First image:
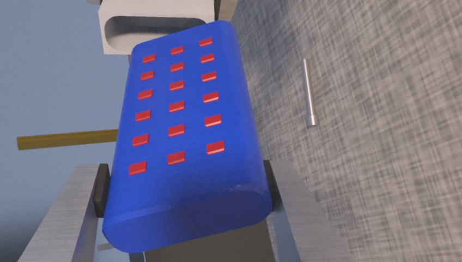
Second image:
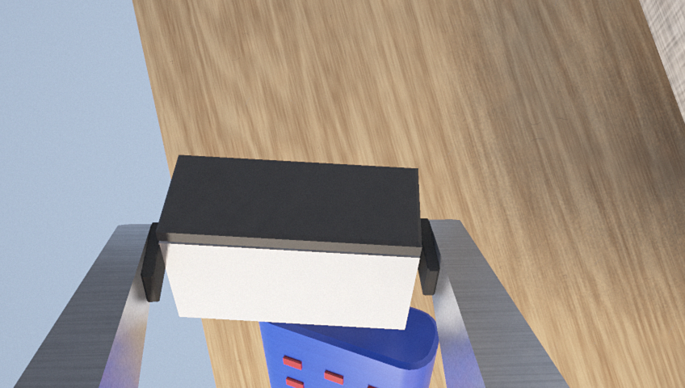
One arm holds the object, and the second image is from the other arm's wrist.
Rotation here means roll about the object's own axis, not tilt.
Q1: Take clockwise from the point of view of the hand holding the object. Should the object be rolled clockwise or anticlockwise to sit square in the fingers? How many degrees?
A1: Clockwise, 18°
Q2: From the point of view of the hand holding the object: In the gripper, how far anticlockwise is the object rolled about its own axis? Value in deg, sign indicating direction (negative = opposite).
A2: 18
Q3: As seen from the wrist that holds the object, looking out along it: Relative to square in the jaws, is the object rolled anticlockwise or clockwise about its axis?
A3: Anticlockwise
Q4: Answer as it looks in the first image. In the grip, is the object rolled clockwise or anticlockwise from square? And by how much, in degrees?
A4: Anticlockwise, 18°
